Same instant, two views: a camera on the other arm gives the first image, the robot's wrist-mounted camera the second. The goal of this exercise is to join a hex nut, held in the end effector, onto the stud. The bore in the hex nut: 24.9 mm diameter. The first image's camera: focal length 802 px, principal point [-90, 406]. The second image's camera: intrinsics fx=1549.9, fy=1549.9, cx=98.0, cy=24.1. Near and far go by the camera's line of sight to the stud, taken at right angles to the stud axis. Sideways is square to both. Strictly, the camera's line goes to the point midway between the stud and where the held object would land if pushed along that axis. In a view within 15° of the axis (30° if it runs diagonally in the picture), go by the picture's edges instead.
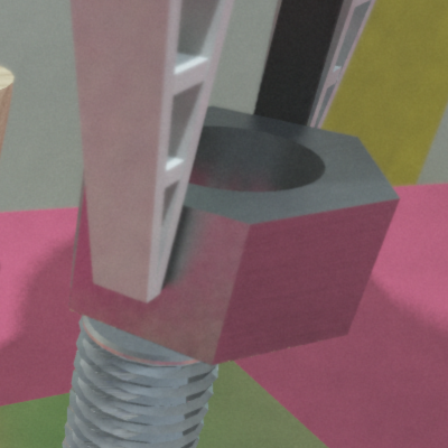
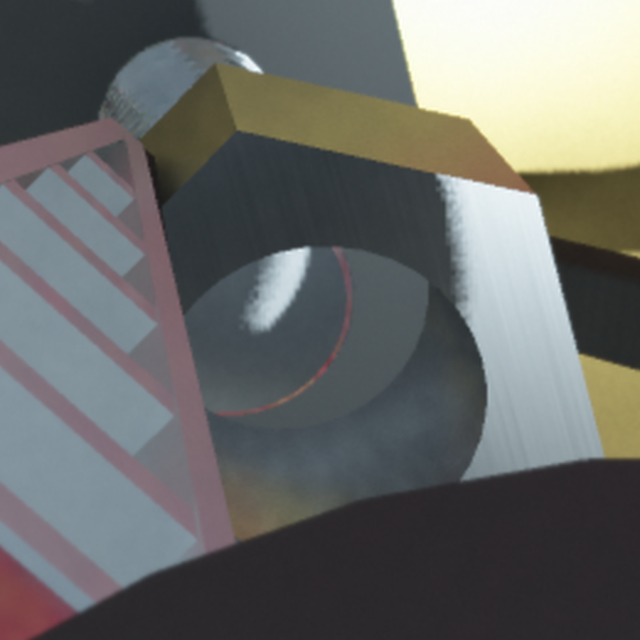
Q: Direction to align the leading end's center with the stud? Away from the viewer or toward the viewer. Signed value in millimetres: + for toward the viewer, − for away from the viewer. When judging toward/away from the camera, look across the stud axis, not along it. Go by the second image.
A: -2.9
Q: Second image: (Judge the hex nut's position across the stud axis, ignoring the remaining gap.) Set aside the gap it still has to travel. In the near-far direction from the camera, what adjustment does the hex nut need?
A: Move it farther from the camera.
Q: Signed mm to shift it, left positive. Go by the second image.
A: 5.0 mm
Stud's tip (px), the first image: [154, 318]
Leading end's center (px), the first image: [197, 285]
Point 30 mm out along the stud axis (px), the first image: [192, 137]
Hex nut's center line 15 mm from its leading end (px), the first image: [219, 193]
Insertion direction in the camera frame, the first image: [0.01, 0.79, 0.61]
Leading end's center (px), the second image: [285, 297]
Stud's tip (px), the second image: [229, 304]
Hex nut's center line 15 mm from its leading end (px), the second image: [309, 373]
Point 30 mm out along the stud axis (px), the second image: [265, 463]
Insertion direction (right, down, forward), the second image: [-0.01, -0.22, 0.98]
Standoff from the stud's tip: 8.4 mm
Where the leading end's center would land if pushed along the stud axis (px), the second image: [274, 262]
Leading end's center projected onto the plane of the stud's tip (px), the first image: [186, 331]
